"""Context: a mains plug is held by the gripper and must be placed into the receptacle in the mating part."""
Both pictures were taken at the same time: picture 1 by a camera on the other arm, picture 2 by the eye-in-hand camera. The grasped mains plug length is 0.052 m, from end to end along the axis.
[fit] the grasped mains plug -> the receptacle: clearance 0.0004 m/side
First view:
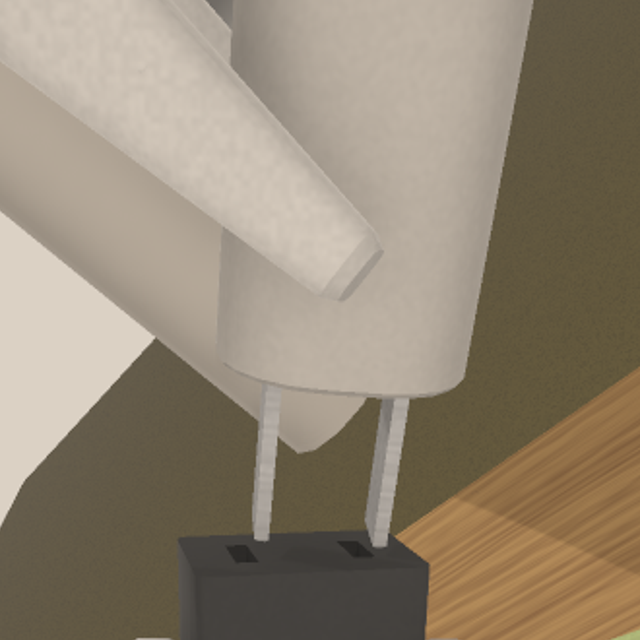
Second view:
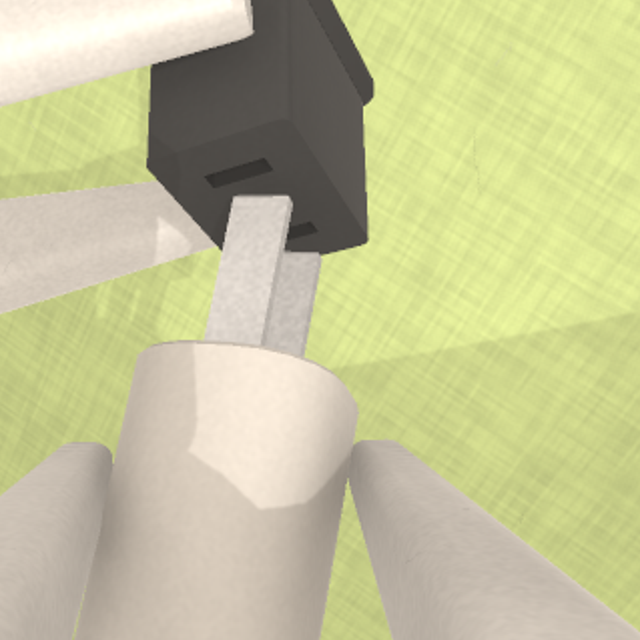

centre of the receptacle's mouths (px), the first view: (299, 551)
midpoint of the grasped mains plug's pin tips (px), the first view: (317, 533)
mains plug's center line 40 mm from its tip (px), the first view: (365, 123)
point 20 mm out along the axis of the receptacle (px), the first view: (302, 359)
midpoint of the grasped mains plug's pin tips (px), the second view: (280, 226)
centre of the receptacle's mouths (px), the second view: (263, 205)
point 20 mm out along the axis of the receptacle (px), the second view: (263, 365)
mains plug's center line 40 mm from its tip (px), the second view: (212, 571)
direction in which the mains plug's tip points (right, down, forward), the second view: [0.19, -0.96, 0.22]
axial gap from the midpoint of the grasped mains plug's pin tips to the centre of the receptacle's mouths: 1.7 mm
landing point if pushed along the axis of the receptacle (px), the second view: (280, 213)
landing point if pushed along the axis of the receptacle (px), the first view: (317, 548)
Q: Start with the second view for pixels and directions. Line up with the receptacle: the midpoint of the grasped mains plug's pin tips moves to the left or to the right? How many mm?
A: left, 1.9 mm
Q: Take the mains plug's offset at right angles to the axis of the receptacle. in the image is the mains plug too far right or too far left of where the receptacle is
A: too far right
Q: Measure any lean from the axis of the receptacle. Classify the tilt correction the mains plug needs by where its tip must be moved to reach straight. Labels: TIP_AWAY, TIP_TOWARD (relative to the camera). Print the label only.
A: TIP_AWAY
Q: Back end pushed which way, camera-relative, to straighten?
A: Toward the camera.
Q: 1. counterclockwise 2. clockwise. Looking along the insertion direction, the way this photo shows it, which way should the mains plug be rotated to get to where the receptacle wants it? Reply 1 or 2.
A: 1
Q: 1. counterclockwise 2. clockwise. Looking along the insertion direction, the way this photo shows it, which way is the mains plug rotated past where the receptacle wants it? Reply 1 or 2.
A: 2
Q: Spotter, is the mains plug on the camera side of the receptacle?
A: No
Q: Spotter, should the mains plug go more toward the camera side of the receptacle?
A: Yes
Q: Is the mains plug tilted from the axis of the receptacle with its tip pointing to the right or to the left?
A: right
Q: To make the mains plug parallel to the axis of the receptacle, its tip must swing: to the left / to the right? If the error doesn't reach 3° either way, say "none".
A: left
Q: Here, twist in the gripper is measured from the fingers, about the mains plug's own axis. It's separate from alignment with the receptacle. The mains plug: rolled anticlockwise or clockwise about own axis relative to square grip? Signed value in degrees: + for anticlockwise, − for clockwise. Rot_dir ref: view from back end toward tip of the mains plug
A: 19
